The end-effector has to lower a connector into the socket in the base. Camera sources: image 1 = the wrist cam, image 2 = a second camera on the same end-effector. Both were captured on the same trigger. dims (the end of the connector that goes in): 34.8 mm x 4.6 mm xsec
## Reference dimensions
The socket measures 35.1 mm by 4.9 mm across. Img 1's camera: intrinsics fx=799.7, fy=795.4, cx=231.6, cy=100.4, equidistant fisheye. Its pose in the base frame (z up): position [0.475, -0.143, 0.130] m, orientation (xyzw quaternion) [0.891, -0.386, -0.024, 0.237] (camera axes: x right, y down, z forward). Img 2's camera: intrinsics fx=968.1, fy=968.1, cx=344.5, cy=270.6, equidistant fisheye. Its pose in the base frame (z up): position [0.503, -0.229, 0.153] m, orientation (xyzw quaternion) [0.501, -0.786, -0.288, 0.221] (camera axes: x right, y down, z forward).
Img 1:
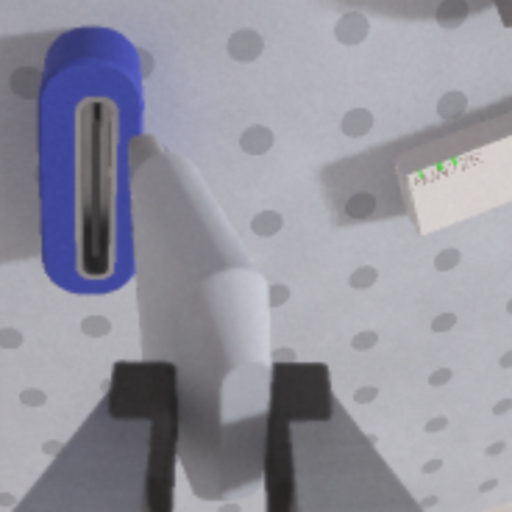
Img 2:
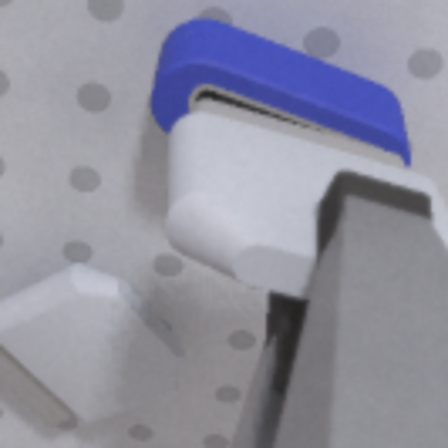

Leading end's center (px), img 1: [146, 231]
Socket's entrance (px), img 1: [95, 194]
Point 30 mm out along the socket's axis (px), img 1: [95, 310]
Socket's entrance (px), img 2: [290, 132]
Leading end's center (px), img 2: [299, 139]
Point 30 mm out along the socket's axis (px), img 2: [293, 246]
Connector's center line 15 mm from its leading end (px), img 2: [310, 181]
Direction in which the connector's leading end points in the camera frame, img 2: [-0.14, -0.52, 0.84]
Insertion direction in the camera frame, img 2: [-0.06, -0.67, 0.74]
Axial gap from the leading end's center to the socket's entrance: 13.9 mm
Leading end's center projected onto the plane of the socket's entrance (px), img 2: [297, 92]
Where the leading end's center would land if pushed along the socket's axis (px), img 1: [142, 183]

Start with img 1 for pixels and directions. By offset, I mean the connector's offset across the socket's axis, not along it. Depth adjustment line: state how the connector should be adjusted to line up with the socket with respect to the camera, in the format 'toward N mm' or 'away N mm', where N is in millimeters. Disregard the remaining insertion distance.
away 1.9 mm

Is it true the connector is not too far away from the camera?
Yes

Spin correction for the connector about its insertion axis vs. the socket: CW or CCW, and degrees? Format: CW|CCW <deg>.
CW 4

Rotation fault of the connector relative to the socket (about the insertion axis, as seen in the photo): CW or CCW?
CCW

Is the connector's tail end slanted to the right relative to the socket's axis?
Yes
